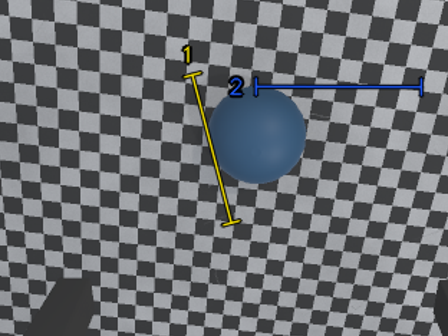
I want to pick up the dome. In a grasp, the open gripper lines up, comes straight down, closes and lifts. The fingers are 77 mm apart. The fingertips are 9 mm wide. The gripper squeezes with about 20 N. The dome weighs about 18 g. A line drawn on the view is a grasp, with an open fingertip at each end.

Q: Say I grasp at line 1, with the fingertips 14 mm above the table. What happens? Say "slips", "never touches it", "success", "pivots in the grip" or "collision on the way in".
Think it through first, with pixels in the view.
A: Open fingertips: (192, 74) and (231, 222)
Way in: clear.
The fingers overlap it by 3 mm from their tips.
They meet a corner or a slope.
That's too steep for friction to hold.
Answer: slips
